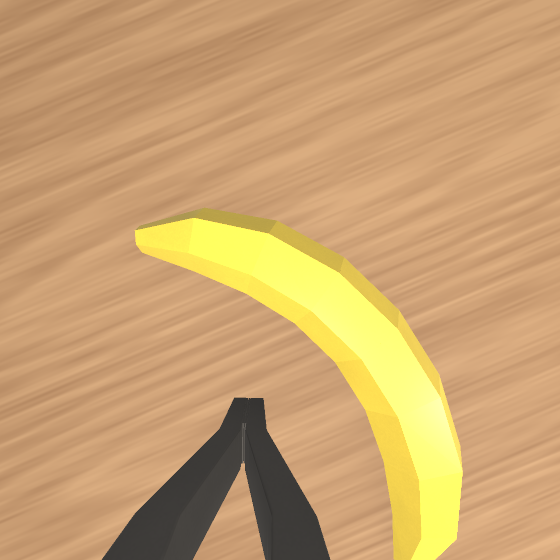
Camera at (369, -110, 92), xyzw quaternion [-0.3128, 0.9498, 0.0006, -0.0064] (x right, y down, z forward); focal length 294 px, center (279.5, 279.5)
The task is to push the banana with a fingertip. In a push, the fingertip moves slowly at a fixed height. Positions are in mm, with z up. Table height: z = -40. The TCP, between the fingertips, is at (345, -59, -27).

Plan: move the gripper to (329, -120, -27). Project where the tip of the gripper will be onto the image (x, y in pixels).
(368, 316)

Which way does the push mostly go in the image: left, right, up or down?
right

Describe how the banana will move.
It slides, and turns clockwise by about 20° (seen from above).
